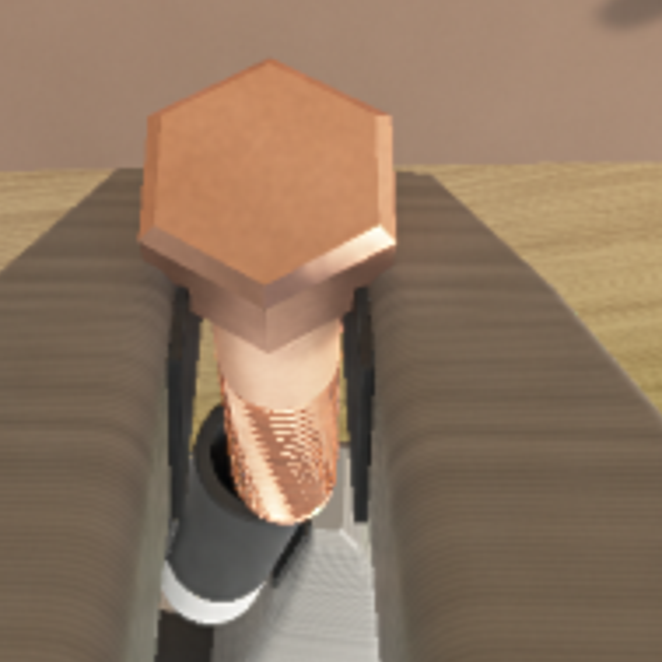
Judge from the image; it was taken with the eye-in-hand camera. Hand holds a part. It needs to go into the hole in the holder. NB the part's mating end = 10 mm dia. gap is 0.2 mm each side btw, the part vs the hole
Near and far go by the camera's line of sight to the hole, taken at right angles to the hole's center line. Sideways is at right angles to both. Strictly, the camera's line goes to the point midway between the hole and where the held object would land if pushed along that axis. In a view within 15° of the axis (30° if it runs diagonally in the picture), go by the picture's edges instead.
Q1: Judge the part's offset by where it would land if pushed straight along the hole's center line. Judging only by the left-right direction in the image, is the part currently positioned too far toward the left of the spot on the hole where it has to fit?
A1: No
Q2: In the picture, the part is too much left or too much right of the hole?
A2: Too much right
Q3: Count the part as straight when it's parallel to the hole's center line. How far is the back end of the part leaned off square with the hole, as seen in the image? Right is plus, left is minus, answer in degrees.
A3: -9°
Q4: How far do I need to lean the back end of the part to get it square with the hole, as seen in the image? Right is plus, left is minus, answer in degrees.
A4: 9°
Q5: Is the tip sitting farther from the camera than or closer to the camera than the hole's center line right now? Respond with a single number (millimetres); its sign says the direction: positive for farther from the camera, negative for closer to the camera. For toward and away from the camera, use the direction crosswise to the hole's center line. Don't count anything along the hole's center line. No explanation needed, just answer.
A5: -3
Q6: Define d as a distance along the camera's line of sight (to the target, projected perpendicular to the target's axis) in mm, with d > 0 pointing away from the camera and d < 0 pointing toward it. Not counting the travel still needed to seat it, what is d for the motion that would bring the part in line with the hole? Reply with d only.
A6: 3
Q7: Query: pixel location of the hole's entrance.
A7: x=261, y=454
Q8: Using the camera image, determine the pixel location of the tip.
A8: x=285, y=473
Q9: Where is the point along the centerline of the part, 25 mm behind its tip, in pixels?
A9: x=279, y=376
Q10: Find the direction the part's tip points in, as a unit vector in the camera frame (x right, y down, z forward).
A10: [0.05, 0.56, 0.83]
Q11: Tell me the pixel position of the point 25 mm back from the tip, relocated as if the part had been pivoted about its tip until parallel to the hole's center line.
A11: x=331, y=384
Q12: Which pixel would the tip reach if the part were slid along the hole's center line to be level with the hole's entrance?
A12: x=276, y=491
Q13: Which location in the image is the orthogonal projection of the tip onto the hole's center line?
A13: x=269, y=435
